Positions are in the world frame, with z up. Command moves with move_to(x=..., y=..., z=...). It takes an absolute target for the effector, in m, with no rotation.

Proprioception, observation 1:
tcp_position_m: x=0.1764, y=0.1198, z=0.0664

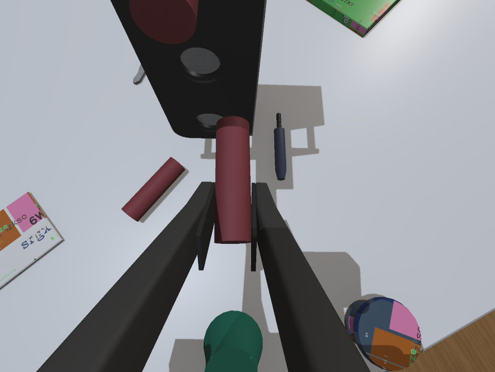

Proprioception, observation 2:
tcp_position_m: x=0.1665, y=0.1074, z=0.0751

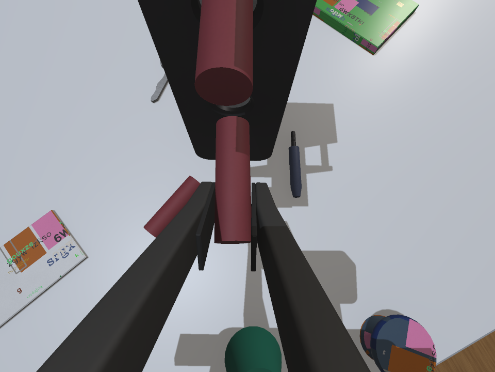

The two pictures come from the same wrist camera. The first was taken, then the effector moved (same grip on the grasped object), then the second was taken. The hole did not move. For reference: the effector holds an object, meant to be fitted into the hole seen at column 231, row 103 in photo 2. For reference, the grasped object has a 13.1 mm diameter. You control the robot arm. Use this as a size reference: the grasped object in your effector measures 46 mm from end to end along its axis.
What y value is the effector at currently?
0.1074
